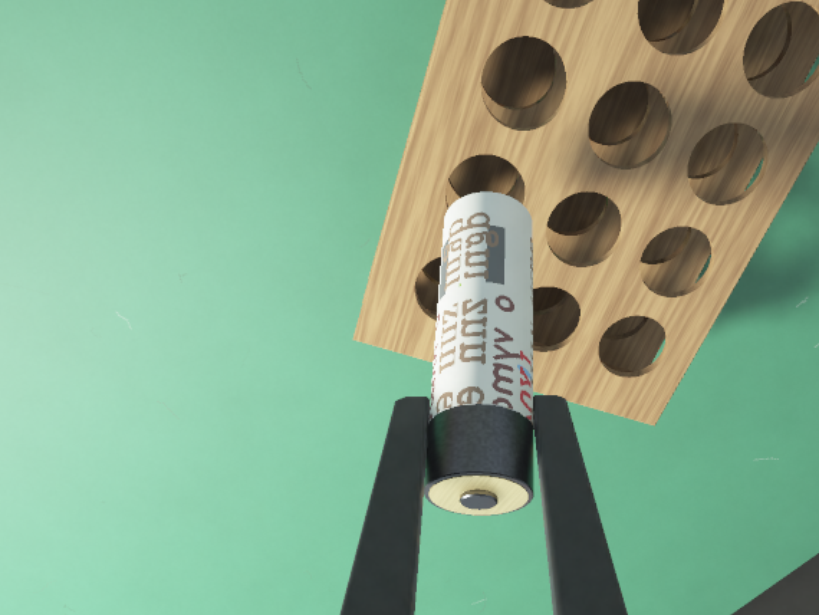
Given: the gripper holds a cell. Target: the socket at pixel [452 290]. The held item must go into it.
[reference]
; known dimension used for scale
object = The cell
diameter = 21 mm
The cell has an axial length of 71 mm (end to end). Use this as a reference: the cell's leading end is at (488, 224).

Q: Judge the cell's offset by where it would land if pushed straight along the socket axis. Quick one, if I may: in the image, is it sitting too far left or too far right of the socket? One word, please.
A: right
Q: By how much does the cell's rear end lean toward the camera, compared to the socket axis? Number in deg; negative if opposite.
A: -26
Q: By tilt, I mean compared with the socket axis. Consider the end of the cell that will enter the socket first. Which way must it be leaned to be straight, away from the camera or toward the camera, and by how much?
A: Away from the camera, 26°
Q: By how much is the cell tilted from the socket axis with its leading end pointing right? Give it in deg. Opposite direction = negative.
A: 3
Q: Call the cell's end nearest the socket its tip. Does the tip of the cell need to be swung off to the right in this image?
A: No.
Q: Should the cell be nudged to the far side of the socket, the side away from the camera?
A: Yes
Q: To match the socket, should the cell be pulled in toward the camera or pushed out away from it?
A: Pushed out
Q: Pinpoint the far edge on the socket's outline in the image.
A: (453, 324)
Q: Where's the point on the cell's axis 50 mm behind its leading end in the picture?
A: (481, 405)
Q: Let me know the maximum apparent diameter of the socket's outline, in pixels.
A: 75 px
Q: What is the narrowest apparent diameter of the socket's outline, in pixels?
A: 69 px
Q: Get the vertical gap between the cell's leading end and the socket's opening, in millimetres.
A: 24 mm
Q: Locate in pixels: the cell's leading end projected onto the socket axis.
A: (451, 330)
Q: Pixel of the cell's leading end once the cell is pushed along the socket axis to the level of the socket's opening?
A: (485, 192)
